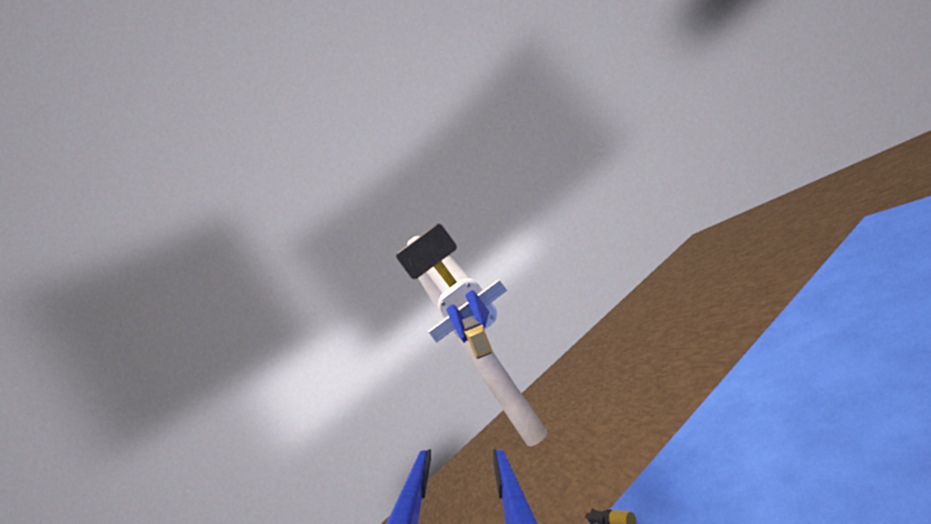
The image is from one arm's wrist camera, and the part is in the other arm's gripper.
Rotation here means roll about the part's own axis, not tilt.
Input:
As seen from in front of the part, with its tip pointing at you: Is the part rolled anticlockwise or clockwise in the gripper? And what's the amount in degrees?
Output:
15 degrees clockwise

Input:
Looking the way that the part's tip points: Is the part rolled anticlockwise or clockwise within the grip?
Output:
Anticlockwise

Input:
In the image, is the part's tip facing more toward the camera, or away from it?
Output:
Toward
